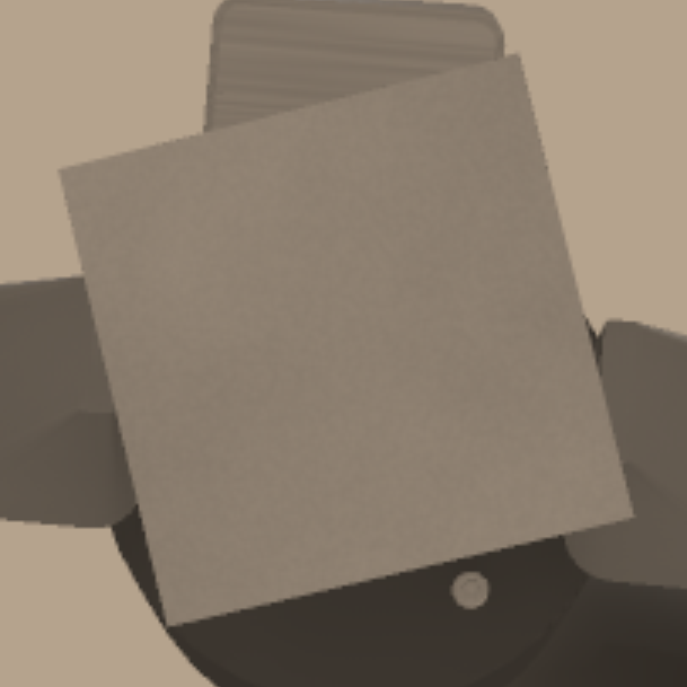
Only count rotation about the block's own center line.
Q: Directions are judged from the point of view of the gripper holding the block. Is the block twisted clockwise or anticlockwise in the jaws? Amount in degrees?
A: Clockwise, 19 degrees

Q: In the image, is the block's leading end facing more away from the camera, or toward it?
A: Toward

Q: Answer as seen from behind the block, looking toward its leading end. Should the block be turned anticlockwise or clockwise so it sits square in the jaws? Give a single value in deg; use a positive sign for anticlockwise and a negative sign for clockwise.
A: 19
